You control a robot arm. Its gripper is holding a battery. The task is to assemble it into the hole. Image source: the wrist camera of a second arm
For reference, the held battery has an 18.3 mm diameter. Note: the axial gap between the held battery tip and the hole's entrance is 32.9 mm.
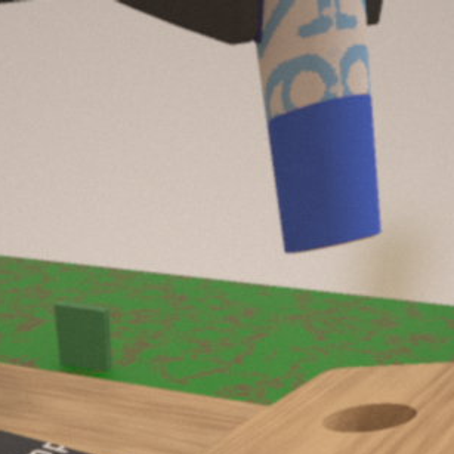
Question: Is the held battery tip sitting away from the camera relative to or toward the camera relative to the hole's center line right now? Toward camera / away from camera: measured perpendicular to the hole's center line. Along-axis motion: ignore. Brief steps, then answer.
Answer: Tip at (332, 244), hole at (368, 417)
Gap along the axis ≈ 32.9 mm
Pushed straight in, it lands at (346, 410)
Its miss has a component of 8.9 px away from the camera
Scale that way ≈ 1.38 px/mm
Offset = 8.9 / 1.38 = 6.4 mm
So: away

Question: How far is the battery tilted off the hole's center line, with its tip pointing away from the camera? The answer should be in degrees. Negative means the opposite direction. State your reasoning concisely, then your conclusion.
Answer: If it were straight, the battery would be seen about 88° from end-on
It's seen about 87° from end-on
Its rear end leans 88 - 87 = 1° toward the camera, so its tip points away from the camera
So: 1

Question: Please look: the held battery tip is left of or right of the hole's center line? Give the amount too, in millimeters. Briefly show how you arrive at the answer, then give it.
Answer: Tip at (332, 244), hole at (368, 417)
Gap along the axis ≈ 32.9 mm
Pushed straight in, it lands at (346, 410)
Its miss has a component of 21.1 px left
Scale that way ≈ 4.92 px/mm
Offset = 21.1 / 4.92 = 4.3 mm
So: 4.3 mm left

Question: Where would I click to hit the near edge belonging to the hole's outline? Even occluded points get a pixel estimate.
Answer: (370, 431)

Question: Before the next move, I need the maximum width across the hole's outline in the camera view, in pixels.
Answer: 96

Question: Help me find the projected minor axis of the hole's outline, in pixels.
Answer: 27

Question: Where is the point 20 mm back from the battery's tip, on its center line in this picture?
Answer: (319, 121)

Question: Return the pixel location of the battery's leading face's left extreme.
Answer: (284, 254)

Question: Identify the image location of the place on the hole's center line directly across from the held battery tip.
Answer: (355, 241)
